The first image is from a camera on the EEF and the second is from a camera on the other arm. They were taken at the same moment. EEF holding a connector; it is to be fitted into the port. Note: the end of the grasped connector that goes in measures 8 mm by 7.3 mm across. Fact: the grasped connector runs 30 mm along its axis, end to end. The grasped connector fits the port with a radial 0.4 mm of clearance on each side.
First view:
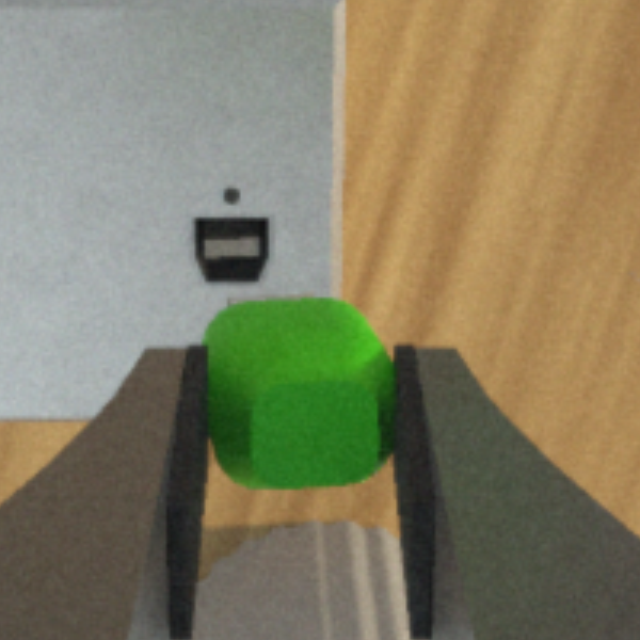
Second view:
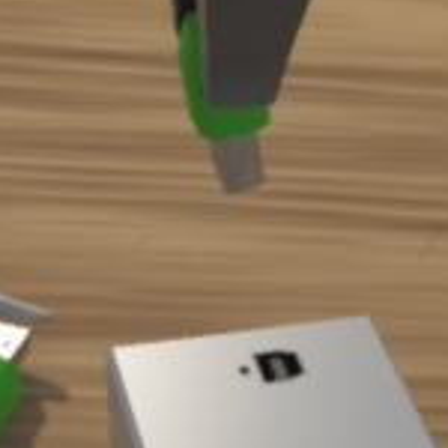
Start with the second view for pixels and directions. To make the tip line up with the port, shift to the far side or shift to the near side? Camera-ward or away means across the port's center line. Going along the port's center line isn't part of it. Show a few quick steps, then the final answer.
The second view: tip at (241, 181), port at (279, 365)
The first view: tip at (270, 332), port at (231, 250)
Let g be the gap along the axis, d the offset away from the second view's camera, and s the offset to the right in the second view
s ≈ -7.9 mm
In the second view it looks 31.7 mm out along the axis: 0.78 g + 0.63 d + 0.01 s = 31.7
In the first view it looks 3.8 mm across the axis (right is positive): 0.97 d - 0.25 s = 3.8
Solving: g = 39.2 mm, d = 1.9 mm
Answer: near side
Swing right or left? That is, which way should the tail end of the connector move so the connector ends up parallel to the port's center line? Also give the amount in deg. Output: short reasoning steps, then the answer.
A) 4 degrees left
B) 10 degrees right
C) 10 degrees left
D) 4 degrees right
Tip at (241, 181)
10 mm back along its center line: (232, 129)
If it were straight, that would be at (242, 130)
The difference has a component of 10.6 px left
At about 5.95 px/mm, that's 10.6 / 5.95 = 1.8 mm
Its tail end leans asin(1.8 / 10) = 10° that way, so its tip points right
Answer: B
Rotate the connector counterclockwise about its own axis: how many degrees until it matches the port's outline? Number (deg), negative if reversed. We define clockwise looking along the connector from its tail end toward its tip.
-1
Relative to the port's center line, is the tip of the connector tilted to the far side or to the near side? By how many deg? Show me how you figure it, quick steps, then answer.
If it were straight, the connector would be seen about 58° from end-on
It's seen about 61° from end-on
Its tail end leans 61 - 58 = 3° to the far side, so its tip points to the near side
Answer: 3 degrees to the near side
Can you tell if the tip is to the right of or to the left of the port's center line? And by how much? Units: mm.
7.9 mm left
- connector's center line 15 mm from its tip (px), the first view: (290, 378)
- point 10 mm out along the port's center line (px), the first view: (231, 283)
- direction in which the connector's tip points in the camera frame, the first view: [-0.13, -0.08, 0.99]
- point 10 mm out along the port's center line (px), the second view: (281, 323)
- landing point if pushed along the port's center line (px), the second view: (237, 358)
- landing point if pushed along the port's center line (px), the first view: (265, 192)
